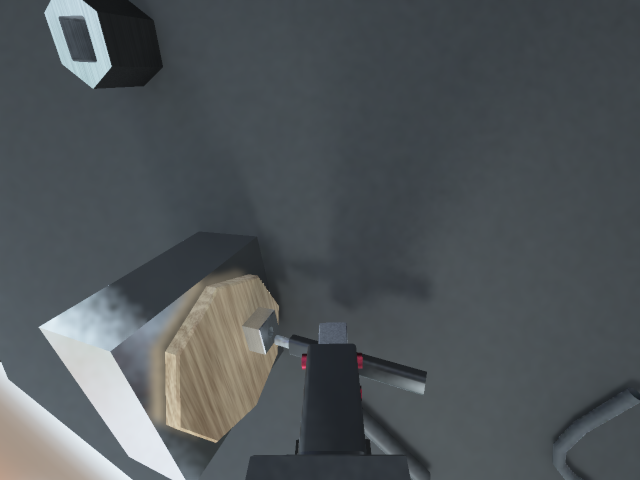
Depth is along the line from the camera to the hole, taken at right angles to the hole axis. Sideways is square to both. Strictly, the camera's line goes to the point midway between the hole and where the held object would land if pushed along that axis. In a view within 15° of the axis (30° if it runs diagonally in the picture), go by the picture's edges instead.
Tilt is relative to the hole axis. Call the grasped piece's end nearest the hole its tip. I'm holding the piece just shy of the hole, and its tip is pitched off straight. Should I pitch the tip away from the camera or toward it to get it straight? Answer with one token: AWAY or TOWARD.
AWAY
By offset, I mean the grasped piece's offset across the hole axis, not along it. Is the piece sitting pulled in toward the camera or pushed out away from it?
Pushed out away from the camera, 1.7 mm.
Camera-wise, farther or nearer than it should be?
Farther
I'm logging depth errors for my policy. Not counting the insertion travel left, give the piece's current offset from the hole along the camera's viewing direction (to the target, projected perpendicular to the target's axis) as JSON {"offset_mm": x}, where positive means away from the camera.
{"offset_mm": 1.7}
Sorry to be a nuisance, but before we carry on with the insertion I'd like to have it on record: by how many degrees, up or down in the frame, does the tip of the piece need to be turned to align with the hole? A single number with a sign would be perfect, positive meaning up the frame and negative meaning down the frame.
-2.6°
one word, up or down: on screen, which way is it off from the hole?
down
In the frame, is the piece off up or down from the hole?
down
